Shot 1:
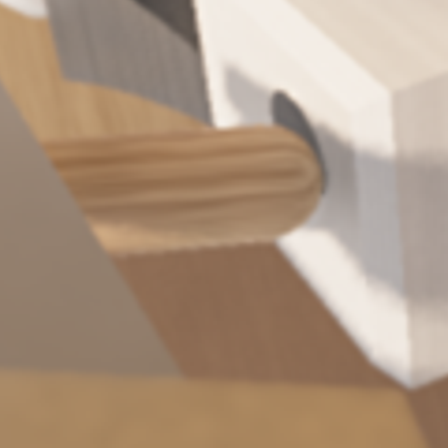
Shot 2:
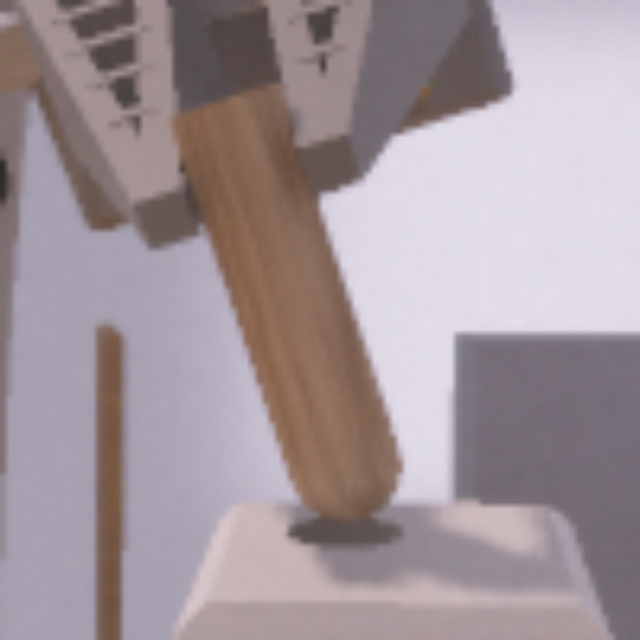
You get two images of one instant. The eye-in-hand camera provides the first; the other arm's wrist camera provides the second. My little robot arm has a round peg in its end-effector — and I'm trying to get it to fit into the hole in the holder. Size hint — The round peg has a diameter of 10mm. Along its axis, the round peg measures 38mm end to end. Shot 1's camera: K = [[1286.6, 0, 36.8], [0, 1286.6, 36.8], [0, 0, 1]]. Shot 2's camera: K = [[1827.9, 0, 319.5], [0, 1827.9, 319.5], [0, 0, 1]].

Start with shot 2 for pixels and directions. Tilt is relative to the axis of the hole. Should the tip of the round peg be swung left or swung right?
It should be swung left.

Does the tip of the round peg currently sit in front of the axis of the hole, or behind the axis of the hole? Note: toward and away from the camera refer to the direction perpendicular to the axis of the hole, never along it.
Behind
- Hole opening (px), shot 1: (297, 142)
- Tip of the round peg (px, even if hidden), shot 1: (313, 177)
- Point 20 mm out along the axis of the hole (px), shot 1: (91, 220)
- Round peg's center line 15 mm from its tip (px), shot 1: (156, 191)
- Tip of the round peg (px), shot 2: (362, 516)
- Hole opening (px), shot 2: (345, 532)
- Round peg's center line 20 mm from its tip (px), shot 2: (291, 302)
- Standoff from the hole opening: 0 mm
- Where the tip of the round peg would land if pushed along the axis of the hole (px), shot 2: (362, 522)
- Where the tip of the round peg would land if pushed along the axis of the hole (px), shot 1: (318, 175)

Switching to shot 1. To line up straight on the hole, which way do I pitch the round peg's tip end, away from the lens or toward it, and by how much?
Toward the lens, 12°
